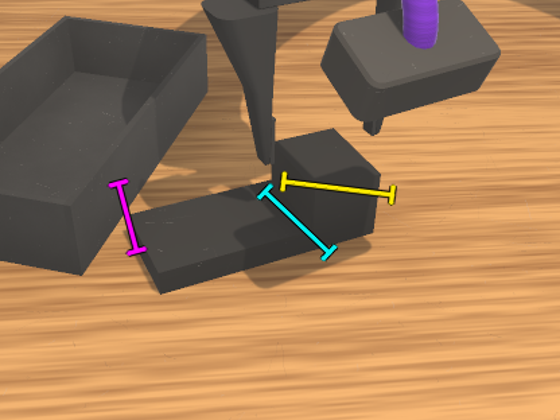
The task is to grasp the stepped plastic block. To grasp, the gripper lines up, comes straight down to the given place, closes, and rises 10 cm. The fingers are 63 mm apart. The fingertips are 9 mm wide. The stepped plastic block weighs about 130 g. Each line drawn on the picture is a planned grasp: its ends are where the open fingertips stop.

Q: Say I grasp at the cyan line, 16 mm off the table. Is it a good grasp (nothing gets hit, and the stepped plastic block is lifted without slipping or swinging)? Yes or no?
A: No
